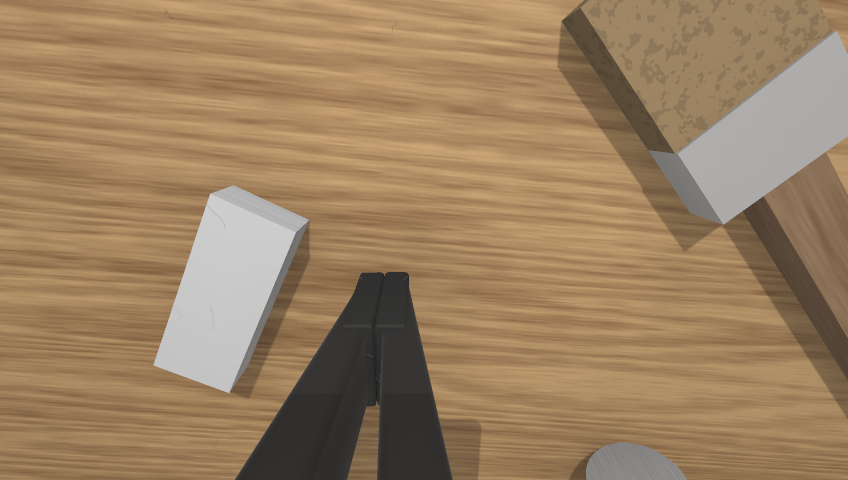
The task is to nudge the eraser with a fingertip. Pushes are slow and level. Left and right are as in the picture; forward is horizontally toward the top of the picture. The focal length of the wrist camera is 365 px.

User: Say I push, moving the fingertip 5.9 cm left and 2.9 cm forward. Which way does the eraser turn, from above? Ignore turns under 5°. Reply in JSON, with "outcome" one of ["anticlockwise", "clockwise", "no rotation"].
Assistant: {"outcome": "anticlockwise"}

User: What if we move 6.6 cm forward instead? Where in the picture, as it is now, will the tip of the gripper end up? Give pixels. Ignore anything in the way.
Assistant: [377, 81]
